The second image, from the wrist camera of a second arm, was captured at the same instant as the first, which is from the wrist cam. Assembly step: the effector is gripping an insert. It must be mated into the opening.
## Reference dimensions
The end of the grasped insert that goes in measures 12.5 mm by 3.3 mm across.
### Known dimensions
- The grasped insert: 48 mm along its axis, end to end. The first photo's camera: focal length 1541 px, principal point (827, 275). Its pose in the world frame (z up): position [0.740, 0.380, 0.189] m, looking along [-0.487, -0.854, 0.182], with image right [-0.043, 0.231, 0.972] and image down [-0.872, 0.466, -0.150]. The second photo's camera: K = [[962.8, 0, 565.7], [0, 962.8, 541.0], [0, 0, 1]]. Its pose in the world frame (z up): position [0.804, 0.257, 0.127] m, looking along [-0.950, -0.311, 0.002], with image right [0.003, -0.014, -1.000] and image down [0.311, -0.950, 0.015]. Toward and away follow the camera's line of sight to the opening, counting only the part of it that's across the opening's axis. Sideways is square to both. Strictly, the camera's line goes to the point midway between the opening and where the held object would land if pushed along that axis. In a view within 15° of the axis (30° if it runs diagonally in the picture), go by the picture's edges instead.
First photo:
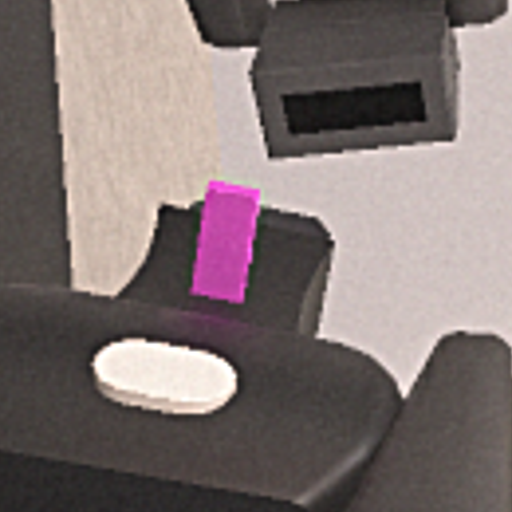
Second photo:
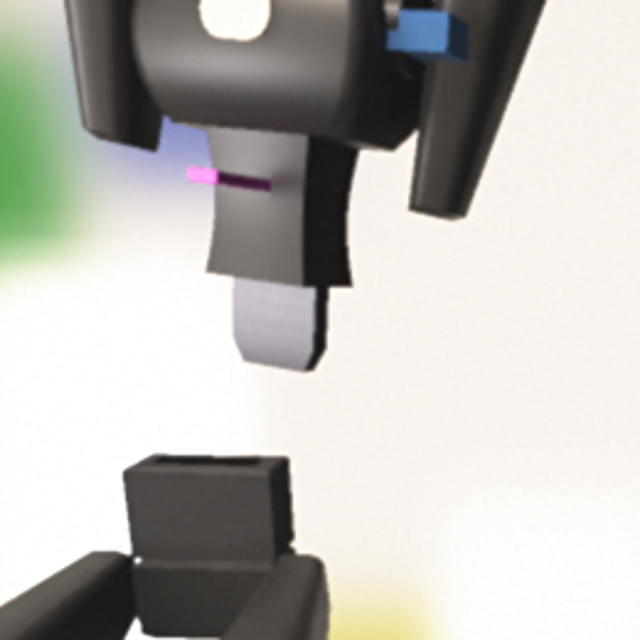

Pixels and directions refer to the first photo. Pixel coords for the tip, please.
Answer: (265, 218)
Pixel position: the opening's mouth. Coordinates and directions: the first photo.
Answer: (355, 108)
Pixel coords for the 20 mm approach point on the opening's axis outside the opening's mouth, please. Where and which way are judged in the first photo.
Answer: (339, 193)
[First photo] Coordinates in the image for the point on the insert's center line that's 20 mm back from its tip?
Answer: (216, 330)
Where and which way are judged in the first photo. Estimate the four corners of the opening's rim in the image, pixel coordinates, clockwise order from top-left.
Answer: (280, 94), (420, 80), (427, 121), (289, 135)
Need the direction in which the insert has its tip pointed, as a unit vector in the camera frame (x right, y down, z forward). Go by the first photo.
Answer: [-0.11, -0.50, 0.86]
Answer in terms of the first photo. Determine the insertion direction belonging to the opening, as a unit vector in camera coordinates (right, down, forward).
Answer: [-0.19, -0.47, 0.86]
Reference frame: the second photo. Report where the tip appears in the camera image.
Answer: (278, 367)
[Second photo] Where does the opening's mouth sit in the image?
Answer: (207, 461)
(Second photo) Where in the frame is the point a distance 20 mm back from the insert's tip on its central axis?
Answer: (282, 208)
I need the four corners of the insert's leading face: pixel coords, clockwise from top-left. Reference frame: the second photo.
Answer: (242, 362), (254, 361), (314, 371), (303, 373)
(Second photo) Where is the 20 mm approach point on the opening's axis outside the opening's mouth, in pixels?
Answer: (193, 303)
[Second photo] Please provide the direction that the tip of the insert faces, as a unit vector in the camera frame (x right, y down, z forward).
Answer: [-0.11, 0.95, 0.29]
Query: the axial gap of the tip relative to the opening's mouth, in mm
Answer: 11.7 mm
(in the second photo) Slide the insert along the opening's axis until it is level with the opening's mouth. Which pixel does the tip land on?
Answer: (284, 453)
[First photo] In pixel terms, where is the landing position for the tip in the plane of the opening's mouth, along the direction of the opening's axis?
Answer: (279, 167)
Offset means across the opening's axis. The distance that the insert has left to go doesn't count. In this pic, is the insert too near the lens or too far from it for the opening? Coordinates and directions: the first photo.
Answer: Too far
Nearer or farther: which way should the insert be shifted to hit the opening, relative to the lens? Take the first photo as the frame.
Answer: Nearer
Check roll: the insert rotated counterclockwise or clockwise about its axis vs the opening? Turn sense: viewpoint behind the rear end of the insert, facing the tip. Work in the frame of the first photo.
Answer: Clockwise
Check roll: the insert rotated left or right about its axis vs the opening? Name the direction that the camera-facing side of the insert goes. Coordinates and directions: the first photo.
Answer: Right
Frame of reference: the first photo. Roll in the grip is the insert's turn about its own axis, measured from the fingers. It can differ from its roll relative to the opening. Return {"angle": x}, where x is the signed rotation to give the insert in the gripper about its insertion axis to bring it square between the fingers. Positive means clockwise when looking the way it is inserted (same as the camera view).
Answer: {"angle": -16}
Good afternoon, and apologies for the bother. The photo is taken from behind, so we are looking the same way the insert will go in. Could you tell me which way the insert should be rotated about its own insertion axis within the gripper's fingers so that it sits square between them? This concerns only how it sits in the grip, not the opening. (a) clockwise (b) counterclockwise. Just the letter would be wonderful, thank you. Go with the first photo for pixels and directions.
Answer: b
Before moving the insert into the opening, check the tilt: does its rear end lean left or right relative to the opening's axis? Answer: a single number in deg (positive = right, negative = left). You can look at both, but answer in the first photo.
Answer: -4
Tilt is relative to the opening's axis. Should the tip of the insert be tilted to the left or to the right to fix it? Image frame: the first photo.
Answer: The tip should be tilted to the left.
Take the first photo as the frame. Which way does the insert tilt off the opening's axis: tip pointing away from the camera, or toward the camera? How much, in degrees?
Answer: Toward, 3 degrees
